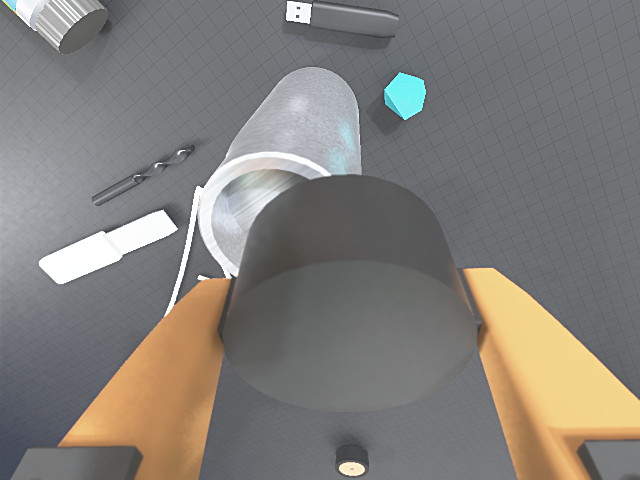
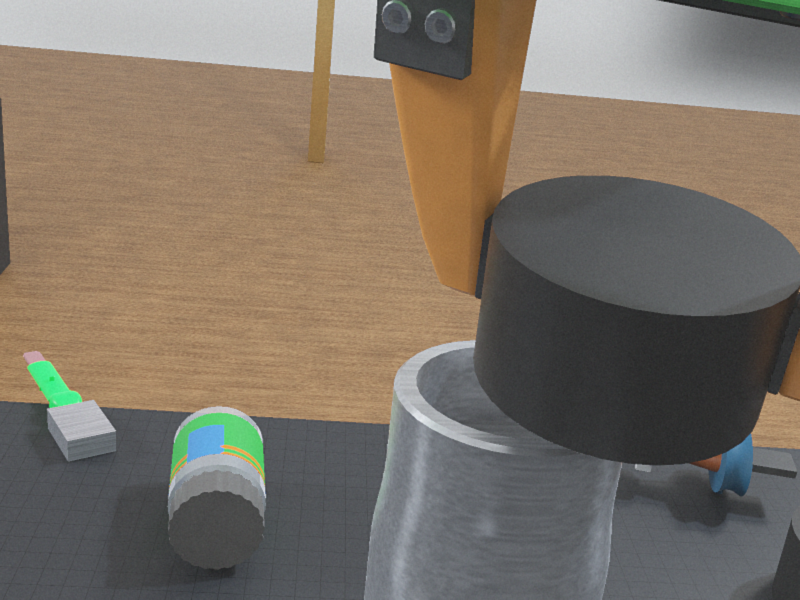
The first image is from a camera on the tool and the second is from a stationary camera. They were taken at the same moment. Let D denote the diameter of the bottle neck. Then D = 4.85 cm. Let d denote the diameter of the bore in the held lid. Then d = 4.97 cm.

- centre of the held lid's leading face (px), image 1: [344, 259]
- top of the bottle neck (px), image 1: [276, 231]
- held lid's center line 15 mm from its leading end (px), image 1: [345, 301]
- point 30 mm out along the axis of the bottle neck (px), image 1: [255, 298]
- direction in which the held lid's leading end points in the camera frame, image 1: [0.02, -0.64, 0.77]
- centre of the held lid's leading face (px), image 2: [613, 375]
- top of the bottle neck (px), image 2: [512, 389]
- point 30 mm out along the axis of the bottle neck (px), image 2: [534, 251]
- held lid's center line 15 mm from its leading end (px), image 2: [629, 307]
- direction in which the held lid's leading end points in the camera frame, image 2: [-0.08, 0.86, 0.50]
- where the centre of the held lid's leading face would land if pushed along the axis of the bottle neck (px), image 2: [604, 424]
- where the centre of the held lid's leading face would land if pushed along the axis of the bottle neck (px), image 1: [344, 238]

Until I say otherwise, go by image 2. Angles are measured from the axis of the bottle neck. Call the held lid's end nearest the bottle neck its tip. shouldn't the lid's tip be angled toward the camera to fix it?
yes

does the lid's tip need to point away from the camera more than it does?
no

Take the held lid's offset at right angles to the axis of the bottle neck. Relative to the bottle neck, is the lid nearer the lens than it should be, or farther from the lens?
Nearer

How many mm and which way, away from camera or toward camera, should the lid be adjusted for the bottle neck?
8 mm away from the camera.

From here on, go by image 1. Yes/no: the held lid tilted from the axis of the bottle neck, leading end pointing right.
no
